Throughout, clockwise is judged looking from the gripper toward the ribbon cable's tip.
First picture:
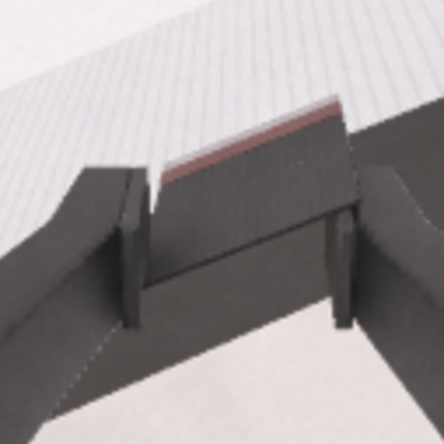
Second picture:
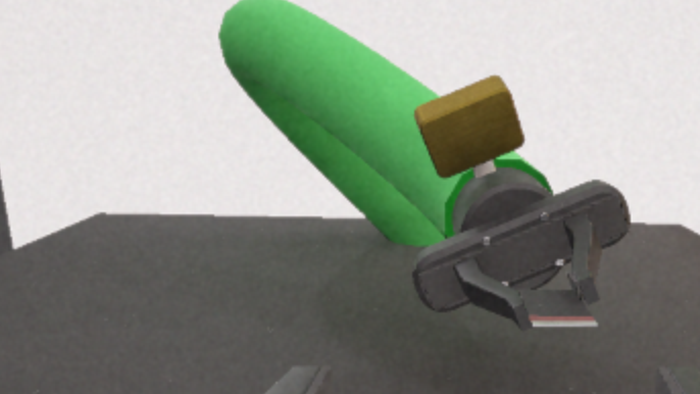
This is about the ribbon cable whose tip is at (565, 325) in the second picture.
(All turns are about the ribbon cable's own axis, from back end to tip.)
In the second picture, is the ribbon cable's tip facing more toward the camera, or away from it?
Toward
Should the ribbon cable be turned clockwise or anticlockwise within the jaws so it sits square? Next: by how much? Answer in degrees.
Clockwise, 23 degrees
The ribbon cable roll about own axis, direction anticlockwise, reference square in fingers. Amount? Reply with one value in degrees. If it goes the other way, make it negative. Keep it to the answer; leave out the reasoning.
23
